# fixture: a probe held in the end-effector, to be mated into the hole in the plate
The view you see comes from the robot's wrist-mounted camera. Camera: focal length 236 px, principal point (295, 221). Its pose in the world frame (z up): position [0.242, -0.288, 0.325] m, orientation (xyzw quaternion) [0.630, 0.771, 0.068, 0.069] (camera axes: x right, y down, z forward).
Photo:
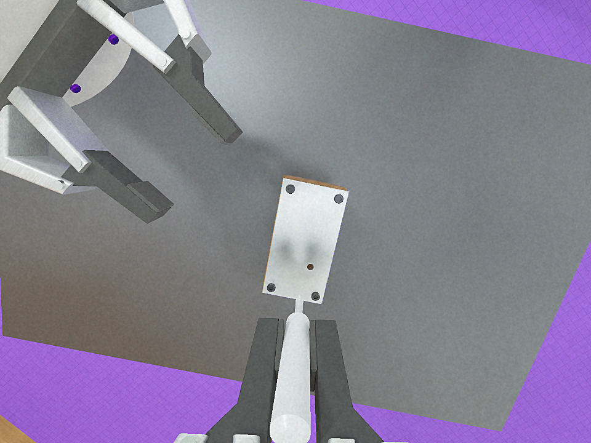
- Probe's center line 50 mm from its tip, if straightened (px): (299, 366)

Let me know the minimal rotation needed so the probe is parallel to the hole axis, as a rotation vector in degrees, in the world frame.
[-2, 2, 0]

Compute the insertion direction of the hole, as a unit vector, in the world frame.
[0.00, 0.00, -1.00]
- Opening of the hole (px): (310, 267)
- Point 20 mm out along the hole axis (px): (311, 280)

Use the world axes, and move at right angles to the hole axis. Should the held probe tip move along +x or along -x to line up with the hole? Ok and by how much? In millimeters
-x, 7.1 mm
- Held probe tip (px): (299, 294)

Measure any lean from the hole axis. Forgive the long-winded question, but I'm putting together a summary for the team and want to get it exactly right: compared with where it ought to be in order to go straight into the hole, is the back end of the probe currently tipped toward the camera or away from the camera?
Toward

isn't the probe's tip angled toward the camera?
no

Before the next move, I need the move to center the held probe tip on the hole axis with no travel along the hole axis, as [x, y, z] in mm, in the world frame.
[-7.1, 5.5, 0.0]
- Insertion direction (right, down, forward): [0.02, -0.19, 0.98]
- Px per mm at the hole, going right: 1.5
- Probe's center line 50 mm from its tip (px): (295, 360)
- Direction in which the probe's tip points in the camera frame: [0.05, -0.15, 0.99]
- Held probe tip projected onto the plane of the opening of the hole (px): (300, 275)

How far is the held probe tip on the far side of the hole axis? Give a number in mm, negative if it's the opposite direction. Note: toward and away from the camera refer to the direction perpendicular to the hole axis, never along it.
5.5

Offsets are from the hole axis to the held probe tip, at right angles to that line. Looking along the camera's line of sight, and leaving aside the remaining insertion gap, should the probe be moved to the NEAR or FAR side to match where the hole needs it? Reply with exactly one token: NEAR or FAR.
NEAR

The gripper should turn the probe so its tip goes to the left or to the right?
So the tip goes to the left.
